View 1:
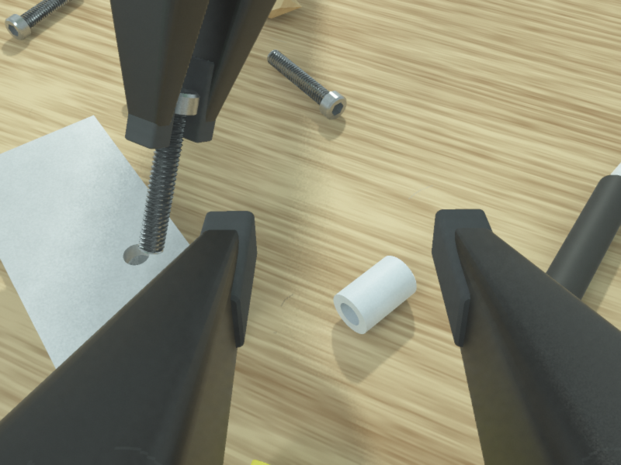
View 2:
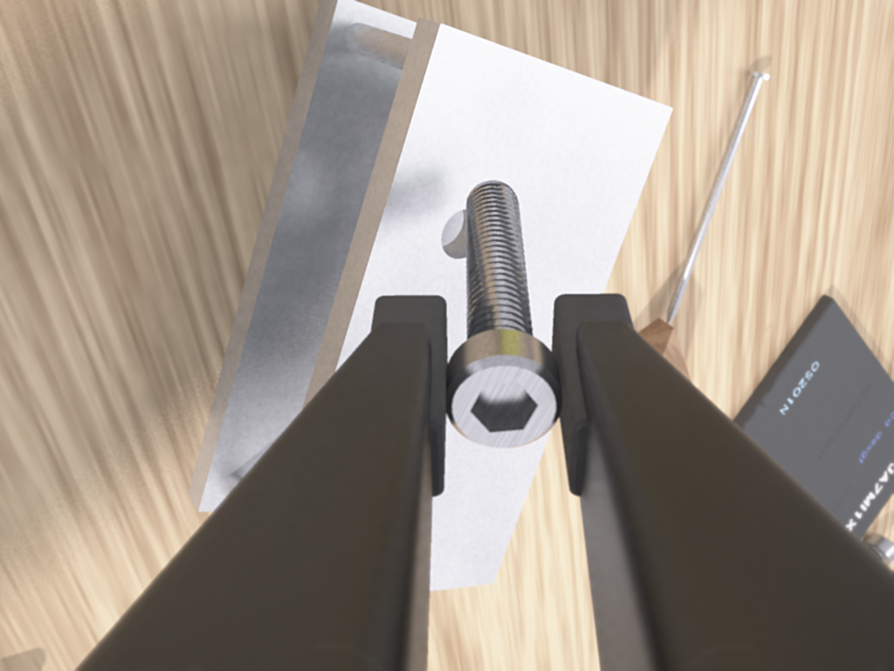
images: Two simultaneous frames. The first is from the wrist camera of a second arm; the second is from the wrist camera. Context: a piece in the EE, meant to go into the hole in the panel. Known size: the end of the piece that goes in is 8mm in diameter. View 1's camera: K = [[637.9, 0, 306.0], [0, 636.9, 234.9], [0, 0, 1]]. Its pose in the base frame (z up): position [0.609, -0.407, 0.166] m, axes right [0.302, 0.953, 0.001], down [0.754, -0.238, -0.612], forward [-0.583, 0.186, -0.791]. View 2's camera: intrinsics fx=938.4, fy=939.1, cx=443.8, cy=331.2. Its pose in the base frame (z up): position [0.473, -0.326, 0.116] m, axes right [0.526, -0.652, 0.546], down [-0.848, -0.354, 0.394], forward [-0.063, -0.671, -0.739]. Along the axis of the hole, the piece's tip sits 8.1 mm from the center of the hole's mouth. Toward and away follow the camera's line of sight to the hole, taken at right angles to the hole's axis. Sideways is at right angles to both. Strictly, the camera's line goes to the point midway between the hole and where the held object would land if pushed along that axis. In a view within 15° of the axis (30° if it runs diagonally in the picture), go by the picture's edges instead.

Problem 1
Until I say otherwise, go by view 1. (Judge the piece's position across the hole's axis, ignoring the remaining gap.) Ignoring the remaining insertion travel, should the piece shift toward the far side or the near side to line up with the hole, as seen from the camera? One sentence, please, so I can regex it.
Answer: It should shift toward the far side.
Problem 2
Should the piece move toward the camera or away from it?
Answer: away
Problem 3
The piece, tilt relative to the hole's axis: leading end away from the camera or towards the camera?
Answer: towards
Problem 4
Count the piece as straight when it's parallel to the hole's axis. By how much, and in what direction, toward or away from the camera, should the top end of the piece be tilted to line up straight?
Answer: 25° toward the camera
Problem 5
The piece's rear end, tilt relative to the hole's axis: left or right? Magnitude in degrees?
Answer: right, 25°
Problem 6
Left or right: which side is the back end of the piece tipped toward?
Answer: Right
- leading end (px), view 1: (150, 249)
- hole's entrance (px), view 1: (136, 254)
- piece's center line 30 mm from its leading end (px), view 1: (166, 156)
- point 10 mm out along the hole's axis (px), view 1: (129, 235)
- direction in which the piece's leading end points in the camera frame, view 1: [-0.24, 0.91, 0.34]
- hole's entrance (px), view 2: (463, 234)
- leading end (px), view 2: (492, 203)
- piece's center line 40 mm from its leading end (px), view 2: (501, 355)
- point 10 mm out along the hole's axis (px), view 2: (500, 255)
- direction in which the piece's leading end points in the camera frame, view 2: [0.02, -0.55, 0.84]
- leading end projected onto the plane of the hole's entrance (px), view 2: (461, 187)
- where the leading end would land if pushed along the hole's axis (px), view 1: (155, 264)
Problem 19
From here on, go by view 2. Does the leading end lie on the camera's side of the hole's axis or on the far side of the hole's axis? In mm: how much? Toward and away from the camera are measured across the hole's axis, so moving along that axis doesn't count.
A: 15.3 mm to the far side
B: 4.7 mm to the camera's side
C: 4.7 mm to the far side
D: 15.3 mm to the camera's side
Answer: B
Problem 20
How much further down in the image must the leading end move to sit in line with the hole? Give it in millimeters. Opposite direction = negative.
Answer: 6.3
